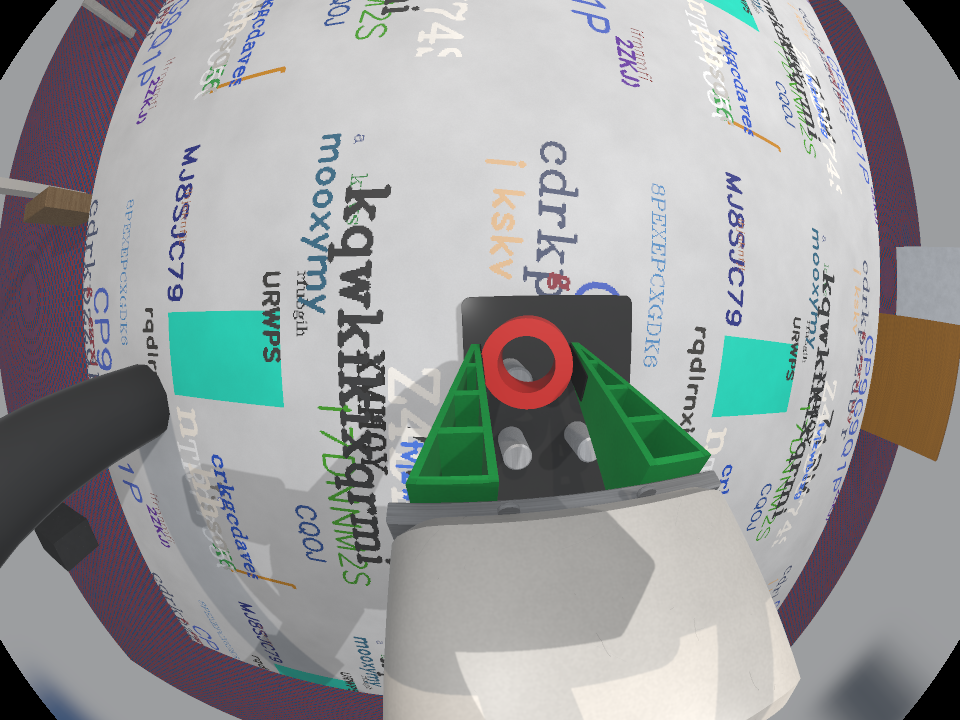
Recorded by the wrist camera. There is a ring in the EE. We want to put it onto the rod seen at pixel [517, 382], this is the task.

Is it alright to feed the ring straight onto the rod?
No. Tilt the ring's back end 14 degrees right, pivoting on its leading end. Move the ring 15 mm down in the image. Then slide it straight on.
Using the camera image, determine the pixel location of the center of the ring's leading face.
(528, 356)
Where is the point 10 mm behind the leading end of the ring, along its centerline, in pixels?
(527, 361)
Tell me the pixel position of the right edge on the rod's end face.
(530, 382)
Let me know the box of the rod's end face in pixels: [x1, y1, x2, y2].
[504, 369, 530, 395]
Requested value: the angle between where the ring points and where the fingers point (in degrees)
27
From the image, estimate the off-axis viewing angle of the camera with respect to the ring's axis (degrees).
11
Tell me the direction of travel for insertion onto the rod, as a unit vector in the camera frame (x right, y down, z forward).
[-0.06, -0.17, 0.98]
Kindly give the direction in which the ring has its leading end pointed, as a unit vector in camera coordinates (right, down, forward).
[0.17, -0.19, 0.97]
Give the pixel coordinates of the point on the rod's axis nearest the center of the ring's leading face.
(524, 391)
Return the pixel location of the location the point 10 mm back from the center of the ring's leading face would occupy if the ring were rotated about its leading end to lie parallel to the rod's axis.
(533, 360)
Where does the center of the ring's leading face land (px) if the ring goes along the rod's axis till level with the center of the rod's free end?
(521, 351)
